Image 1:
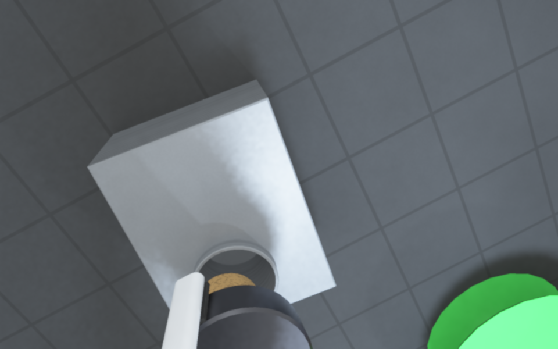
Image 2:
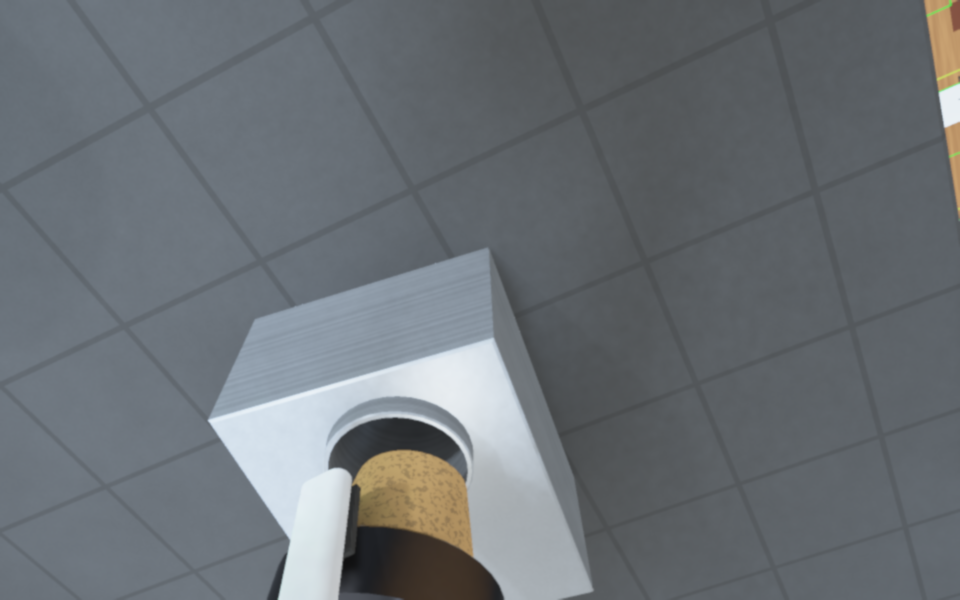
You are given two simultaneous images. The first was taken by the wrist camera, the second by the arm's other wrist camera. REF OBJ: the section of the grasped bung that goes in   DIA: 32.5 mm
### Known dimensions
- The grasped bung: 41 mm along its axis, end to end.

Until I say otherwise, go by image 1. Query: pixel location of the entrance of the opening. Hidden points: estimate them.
(236, 284)
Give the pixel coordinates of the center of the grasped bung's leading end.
(227, 301)
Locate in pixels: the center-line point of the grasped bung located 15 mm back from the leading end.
(232, 324)
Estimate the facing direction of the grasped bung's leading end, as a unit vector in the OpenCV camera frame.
[-0.24, -0.26, 0.94]
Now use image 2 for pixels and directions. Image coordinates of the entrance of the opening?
(398, 471)
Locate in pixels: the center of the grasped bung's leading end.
(412, 488)
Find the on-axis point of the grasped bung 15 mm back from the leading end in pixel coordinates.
(400, 545)
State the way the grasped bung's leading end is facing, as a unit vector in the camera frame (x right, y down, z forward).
[0.08, -0.59, 0.80]
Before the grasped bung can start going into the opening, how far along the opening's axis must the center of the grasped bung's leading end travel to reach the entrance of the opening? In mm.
7.9 mm
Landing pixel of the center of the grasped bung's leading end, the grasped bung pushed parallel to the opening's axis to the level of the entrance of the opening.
(414, 464)
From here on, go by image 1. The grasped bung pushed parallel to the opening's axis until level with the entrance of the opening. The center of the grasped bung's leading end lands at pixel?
(227, 289)
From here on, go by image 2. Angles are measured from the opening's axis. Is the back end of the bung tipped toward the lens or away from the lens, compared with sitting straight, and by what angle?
Away from the lens, 6°
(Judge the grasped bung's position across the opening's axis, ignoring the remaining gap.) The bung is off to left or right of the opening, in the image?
Right
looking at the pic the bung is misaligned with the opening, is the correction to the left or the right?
to the left
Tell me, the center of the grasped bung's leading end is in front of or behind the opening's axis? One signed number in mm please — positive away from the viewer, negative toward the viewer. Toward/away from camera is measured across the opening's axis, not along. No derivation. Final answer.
-2.8
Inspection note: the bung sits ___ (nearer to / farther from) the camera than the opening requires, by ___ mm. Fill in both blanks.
Nearer to, 2.8 mm
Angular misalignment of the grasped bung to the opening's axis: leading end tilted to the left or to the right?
Right
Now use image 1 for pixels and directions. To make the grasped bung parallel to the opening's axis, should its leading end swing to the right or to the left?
Right
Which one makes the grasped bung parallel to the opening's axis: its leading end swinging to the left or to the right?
Right
